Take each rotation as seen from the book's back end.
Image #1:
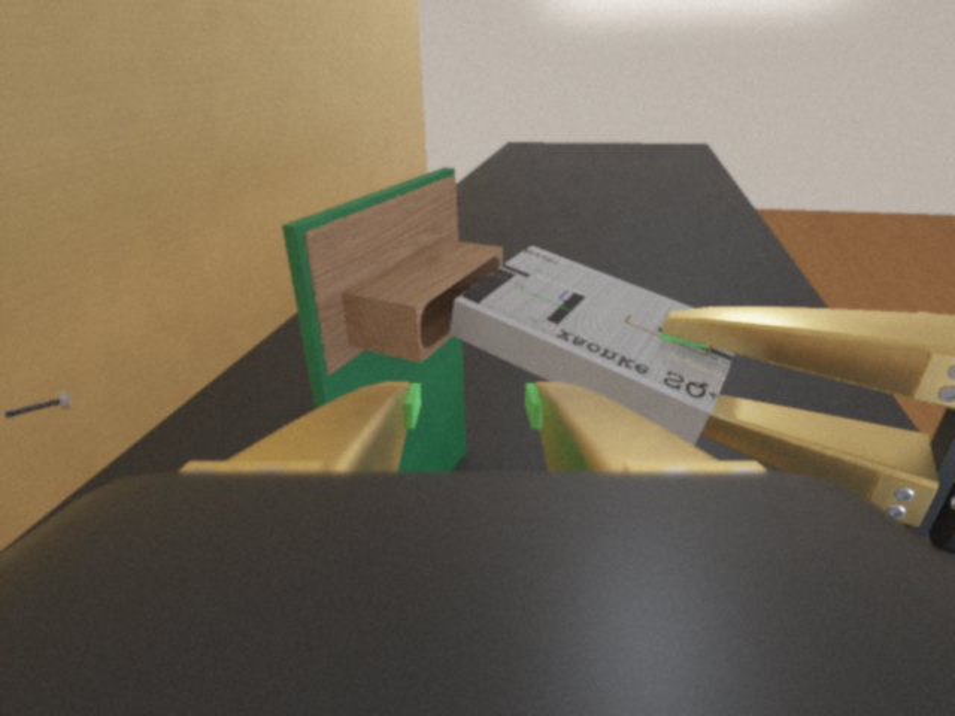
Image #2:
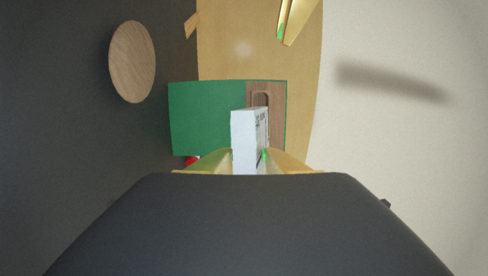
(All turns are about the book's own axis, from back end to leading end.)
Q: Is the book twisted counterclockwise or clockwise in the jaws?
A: counterclockwise

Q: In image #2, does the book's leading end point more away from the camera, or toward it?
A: away
